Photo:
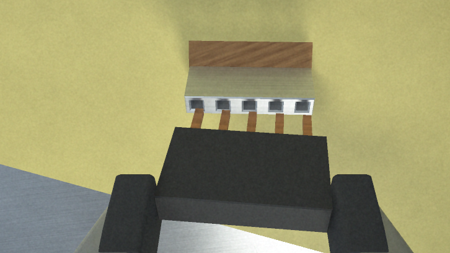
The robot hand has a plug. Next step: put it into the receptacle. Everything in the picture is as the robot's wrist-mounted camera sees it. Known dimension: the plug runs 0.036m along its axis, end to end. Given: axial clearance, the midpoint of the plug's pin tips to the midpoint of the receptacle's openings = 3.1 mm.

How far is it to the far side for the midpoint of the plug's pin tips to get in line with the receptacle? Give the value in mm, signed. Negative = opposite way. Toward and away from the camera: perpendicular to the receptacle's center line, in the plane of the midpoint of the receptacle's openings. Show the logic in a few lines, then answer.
Leading end at (252, 114), receptacle at (249, 106)
Gap along the axis ≈ 3.1 mm
Pushed straight in, it lands at (252, 107)
Its miss has a component of 0.9 px to the far side
Scale that way ≈ 2.38 px/mm
Offset = 0.9 / 2.38 = 0.4 mm
=> -0.4

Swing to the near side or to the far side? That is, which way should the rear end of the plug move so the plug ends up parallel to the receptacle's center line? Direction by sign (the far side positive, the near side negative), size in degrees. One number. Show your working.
If it were straight, the plug would be seen about 45° from end-on
It's seen about 41° from end-on
Its rear end leans 45 - 41 = 4° to the near side, so its leading end points to the far side
=> 4

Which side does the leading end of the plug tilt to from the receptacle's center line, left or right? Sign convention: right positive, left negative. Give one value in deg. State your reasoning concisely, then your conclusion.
Leading end at (252, 114)
30 mm back along its center line: (244, 195)
If it were straight, that would be at (251, 200)
The difference has a component of 7.9 px left
At about 4.07 px/mm, that's 7.9 / 4.07 = 1.9 mm
Its rear end leans asin(1.9 / 30) = 4° that way, so its leading end points right
=> 4
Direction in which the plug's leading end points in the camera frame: [0.09, -0.63, 0.77]
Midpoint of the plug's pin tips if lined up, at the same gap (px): (249, 113)
